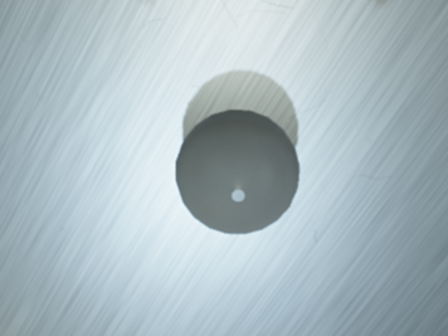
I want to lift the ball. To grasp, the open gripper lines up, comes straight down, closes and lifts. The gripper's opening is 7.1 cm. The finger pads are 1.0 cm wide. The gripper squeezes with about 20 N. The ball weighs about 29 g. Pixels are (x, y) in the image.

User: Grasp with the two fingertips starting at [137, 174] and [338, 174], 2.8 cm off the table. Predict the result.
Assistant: It's held firmly, and lifts cleanly.
